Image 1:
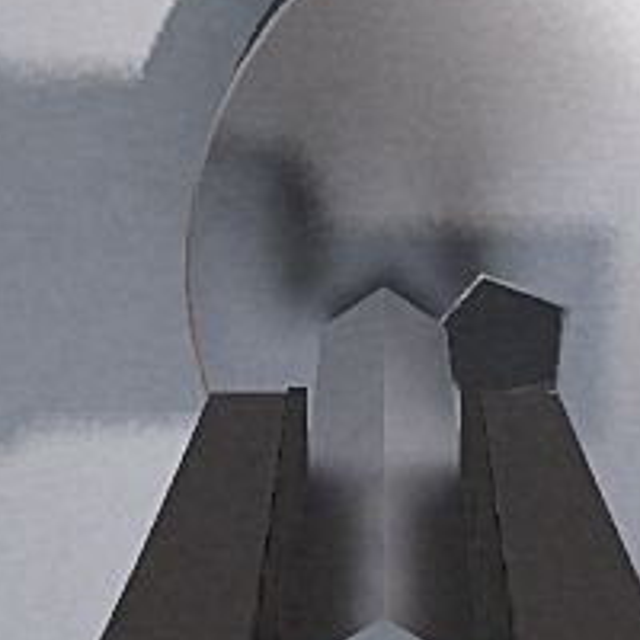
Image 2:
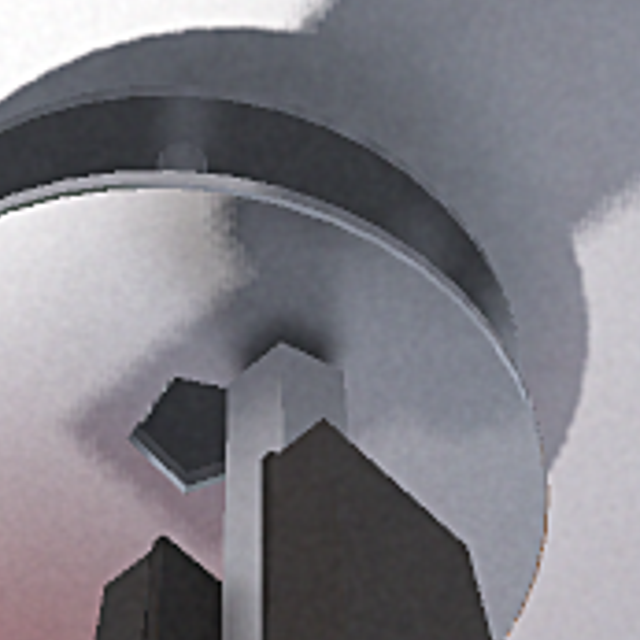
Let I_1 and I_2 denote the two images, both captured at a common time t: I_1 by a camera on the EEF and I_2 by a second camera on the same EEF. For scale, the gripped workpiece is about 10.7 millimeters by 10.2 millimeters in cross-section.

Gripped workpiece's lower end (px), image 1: [384, 347]
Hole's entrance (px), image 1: [500, 347]
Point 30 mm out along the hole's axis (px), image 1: [529, 507]
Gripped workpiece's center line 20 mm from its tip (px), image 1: [384, 449]
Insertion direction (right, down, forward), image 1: [0.00, -0.34, 0.94]
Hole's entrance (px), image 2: [201, 435]
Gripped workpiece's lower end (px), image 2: [288, 393]
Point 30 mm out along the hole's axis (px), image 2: [192, 636]
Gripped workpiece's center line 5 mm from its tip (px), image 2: [288, 423]
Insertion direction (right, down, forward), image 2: [0.00, -0.43, 0.90]
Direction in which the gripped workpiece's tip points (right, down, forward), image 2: [0.00, -0.43, 0.90]
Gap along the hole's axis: 2.5 mm
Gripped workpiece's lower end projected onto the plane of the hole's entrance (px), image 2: [287, 379]
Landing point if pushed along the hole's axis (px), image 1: [384, 336]

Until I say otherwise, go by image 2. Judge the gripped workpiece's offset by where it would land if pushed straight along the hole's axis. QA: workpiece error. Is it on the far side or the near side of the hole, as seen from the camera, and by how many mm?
Near side, 6.3 mm

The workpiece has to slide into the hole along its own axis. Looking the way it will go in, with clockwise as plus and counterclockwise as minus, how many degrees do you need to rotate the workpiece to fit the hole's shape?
-15°

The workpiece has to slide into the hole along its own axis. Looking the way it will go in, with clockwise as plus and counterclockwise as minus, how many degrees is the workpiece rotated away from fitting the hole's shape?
+15°

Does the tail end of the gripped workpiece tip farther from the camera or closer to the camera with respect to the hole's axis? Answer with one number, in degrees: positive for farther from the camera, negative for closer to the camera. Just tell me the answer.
0
